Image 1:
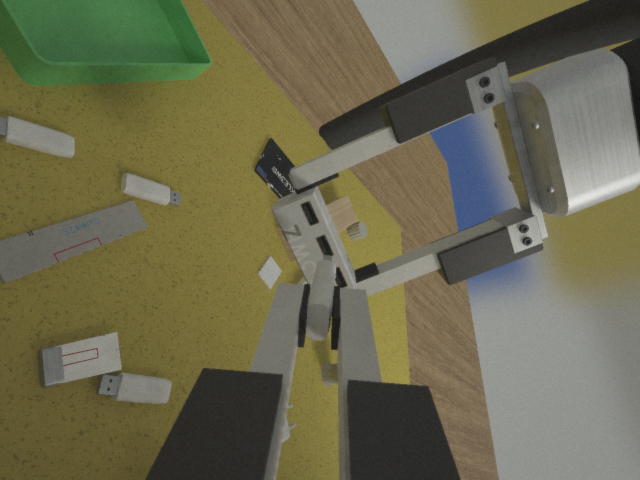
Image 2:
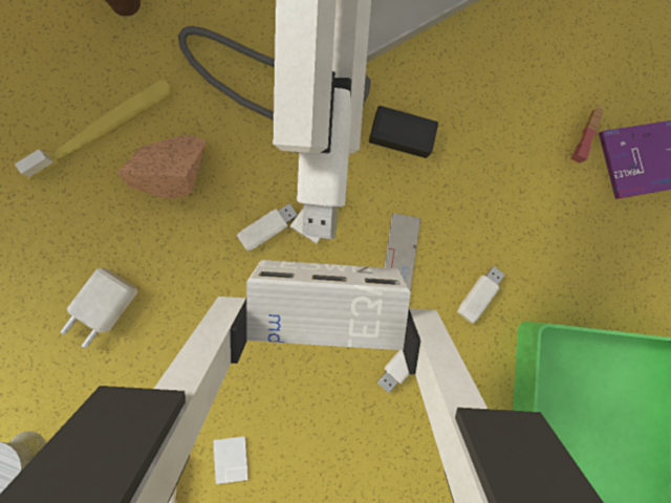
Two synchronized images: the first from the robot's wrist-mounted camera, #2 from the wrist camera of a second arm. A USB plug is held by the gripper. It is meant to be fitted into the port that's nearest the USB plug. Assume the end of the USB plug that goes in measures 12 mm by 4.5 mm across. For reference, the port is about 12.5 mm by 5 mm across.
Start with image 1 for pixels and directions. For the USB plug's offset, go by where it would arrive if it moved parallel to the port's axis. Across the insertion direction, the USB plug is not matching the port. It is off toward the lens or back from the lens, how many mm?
Back from the lens, 4.5 mm.
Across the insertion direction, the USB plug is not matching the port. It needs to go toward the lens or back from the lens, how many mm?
Toward the lens, 4.5 mm.
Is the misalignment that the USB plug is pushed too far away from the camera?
Yes
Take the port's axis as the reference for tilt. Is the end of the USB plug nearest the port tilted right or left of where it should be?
right
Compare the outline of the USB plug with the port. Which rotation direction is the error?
Clockwise
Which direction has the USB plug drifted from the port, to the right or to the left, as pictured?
It has drifted to the right.
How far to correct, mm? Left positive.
1.9 mm
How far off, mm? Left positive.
-1.9 mm
